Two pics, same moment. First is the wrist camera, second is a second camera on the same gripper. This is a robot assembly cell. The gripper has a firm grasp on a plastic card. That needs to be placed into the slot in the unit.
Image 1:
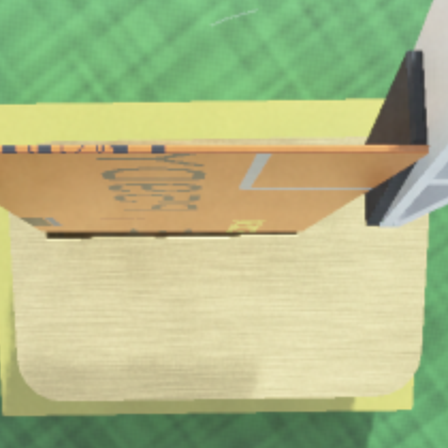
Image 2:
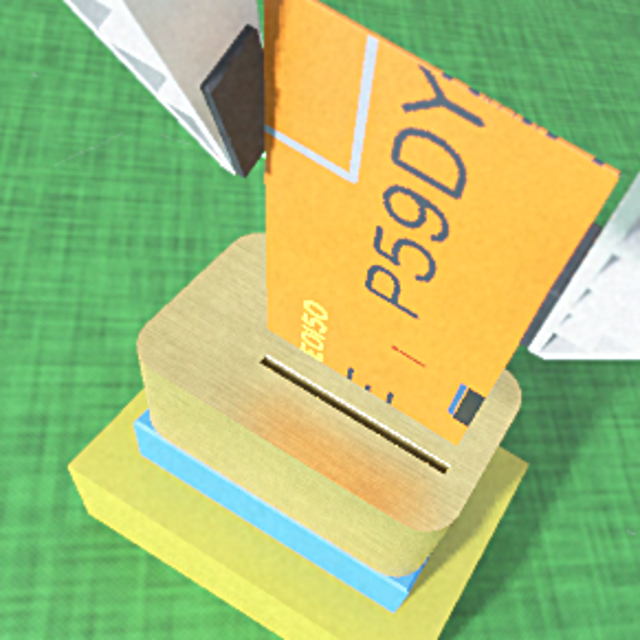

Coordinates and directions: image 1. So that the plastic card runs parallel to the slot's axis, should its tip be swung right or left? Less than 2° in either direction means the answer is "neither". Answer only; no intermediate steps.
neither
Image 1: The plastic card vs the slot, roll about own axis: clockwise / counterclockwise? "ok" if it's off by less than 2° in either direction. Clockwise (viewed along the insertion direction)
ok
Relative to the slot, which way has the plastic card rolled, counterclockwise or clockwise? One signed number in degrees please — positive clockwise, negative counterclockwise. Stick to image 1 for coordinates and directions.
1
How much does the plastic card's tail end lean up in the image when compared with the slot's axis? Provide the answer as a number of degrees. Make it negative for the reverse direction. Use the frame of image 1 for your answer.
5
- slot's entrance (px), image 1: x=171, y=230
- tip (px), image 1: x=171, y=229
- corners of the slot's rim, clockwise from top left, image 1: x=45, y=226, x=296, y=222, x=296, y=235, x=46, y=239
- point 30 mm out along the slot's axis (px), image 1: x=172, y=230
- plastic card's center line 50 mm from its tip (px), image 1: x=171, y=196
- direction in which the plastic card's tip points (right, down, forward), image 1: [0.00, -0.14, 0.99]
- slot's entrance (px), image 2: x=353, y=413
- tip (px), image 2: x=361, y=385
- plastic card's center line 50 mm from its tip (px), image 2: x=394, y=250
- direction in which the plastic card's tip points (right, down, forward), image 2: [-0.16, 0.41, 0.90]
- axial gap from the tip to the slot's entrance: 1.37 cm
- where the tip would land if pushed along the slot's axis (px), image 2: x=353, y=414
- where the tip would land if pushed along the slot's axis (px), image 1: x=171, y=229
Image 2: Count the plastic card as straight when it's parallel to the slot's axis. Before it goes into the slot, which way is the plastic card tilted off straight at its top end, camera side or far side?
Camera side
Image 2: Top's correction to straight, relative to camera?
5° away from the camera.
